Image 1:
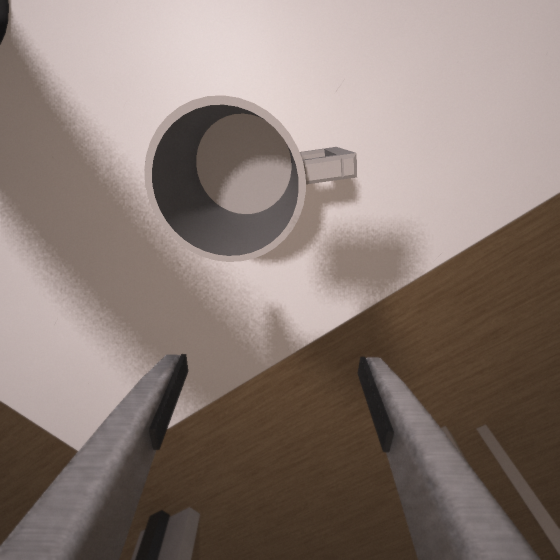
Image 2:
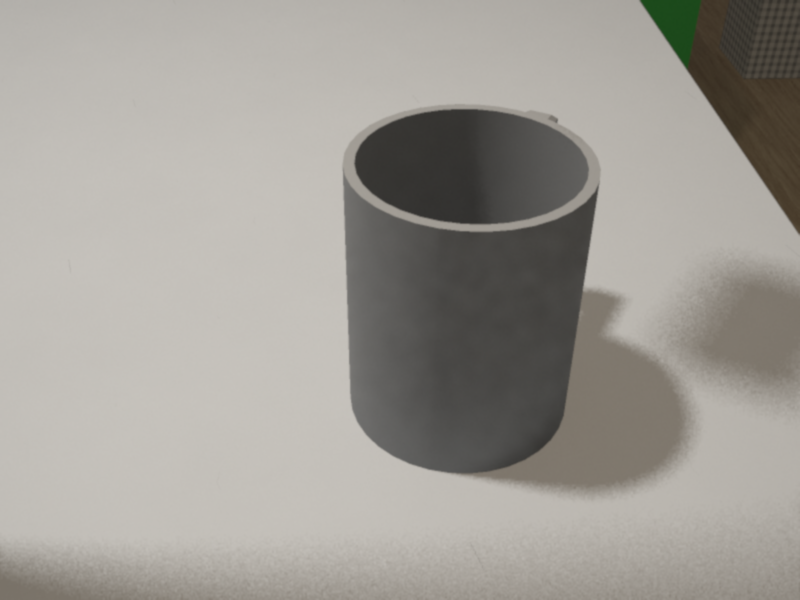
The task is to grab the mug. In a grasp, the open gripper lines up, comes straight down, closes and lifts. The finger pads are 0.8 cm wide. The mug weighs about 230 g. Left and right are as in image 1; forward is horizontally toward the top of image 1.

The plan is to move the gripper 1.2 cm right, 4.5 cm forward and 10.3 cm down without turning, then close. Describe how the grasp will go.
It's held firmly, and lifts cleanly.
